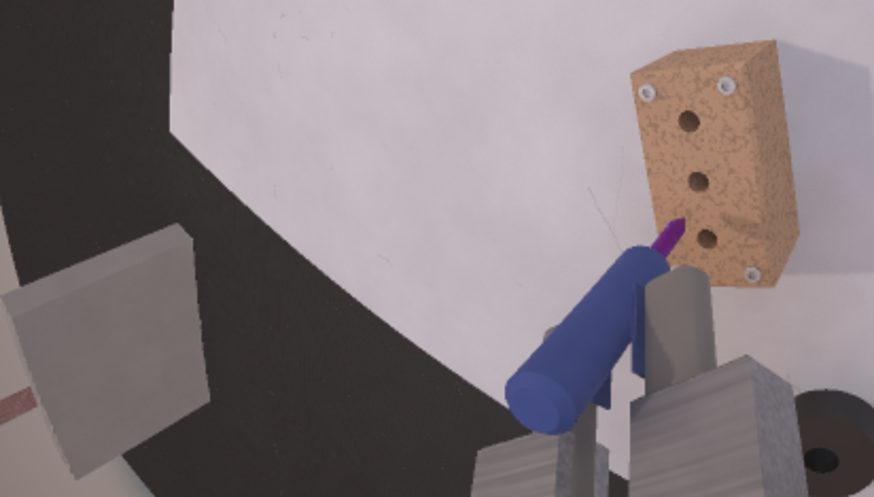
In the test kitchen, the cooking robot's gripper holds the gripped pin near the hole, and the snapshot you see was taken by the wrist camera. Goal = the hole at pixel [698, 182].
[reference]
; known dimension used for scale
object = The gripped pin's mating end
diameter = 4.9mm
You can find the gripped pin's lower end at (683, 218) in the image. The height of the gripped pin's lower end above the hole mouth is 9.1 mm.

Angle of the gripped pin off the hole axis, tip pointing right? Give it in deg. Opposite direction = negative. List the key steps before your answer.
Tip at (683, 218)
50 mm back along its center line: (618, 304)
If it were straight, that would be at (601, 309)
The difference has a component of 17.5 px right
At about 4.48 px/mm, that's 17.5 / 4.48 = 3.9 mm
Its tail end leans asin(3.9 / 50) = 4° that way, so its tip points left
=> -4
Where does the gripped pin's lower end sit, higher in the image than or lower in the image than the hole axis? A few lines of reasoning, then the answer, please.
Tip at (683, 218), hole at (698, 182)
Gap along the axis ≈ 9.1 mm
Pushed straight in, it lands at (694, 205)
Its miss has a component of 24.0 px down in the image
Scale that way ≈ 3.27 px/mm
Offset = 24.0 / 3.27 = 7.3 mm
=> lower
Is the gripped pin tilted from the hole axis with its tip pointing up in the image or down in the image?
down
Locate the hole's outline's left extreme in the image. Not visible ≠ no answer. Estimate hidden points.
(687, 180)
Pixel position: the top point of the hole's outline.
(698, 171)
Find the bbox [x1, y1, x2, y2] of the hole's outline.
[687, 171, 709, 192]
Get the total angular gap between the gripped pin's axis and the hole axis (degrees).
5
